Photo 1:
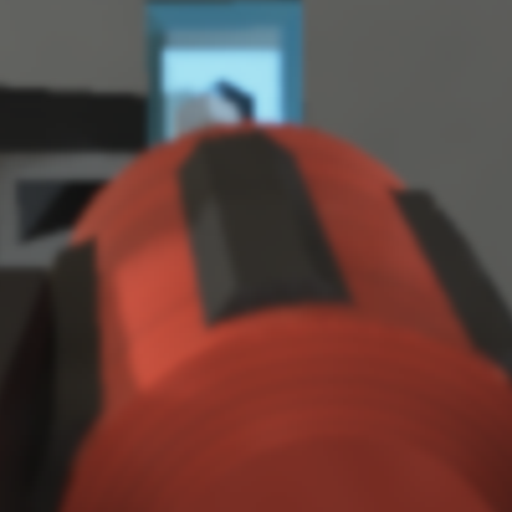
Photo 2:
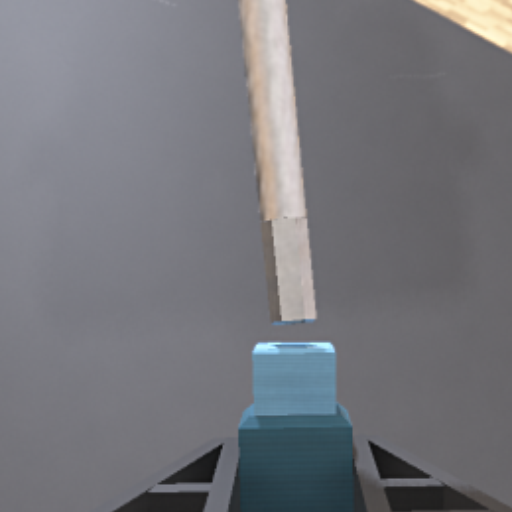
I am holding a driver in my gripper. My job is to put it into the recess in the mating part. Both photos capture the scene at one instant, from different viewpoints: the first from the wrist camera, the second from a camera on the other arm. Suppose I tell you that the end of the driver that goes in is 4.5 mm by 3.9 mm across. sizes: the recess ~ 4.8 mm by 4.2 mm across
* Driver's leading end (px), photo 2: [293, 323]
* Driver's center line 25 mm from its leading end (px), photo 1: [228, 213]

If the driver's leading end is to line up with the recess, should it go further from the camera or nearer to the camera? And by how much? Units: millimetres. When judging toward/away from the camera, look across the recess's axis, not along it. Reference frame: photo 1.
0.2 mm nearer
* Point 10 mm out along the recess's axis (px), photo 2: [291, 243]
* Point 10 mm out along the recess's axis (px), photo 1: [219, 158]
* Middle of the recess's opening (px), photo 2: [293, 345]
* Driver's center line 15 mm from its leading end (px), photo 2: [278, 168]

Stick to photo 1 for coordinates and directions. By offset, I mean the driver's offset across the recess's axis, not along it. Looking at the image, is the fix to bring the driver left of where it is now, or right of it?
The fix is to bring it right.

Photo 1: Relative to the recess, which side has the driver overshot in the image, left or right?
Left
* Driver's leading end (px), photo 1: [205, 124]

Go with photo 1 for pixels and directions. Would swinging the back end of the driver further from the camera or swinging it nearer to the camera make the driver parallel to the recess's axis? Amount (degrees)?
5° further

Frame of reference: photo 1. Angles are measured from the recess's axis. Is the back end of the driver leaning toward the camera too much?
Yes

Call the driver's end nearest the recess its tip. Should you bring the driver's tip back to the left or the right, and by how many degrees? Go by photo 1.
The right, 4°

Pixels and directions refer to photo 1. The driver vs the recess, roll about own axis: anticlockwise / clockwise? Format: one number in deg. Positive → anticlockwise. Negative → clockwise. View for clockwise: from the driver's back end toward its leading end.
0
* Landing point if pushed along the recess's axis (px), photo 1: [206, 115]
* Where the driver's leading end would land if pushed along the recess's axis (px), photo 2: [294, 346]
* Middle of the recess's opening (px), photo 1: [222, 114]
